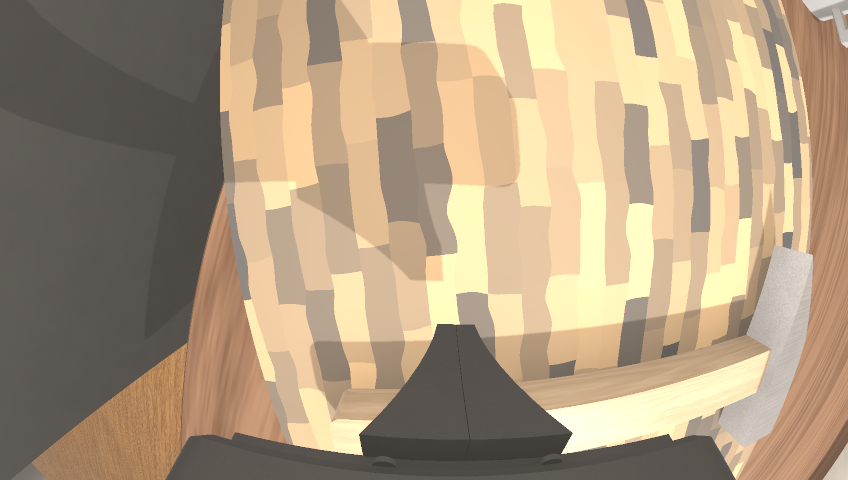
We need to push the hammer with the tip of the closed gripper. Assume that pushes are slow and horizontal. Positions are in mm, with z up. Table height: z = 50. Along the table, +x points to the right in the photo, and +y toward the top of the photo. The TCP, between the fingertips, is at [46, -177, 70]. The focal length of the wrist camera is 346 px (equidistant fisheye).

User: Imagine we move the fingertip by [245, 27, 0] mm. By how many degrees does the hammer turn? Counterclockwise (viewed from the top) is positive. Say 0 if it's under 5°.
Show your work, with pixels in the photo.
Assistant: The push goes from [454, 335] to [831, 251].
In the photo, it goes mostly right.
The center of mass is at [755, 370]. Projected to the push's height, it's at [760, 373].
The push's line passes above the center of mass.
Pushing right, above the center of mass, turns it clockwise.
Answer: -31
